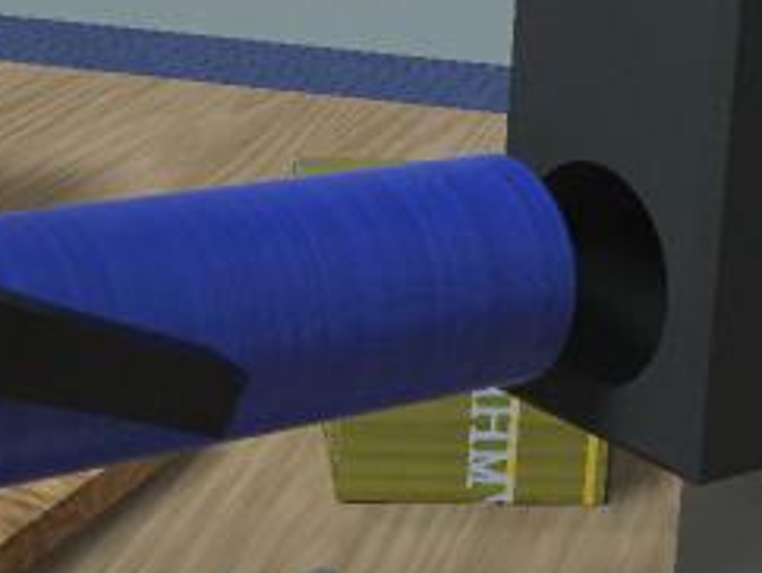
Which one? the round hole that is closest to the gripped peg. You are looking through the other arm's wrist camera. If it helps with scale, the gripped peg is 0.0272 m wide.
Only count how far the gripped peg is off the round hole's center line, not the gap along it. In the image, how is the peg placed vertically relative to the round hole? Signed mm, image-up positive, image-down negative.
+2.5 mm
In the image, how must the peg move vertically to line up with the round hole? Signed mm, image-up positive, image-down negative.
-2.5 mm
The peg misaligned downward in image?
No
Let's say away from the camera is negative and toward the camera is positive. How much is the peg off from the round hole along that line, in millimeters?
-4.0 mm
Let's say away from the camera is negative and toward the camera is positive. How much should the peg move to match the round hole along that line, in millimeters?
+4.0 mm
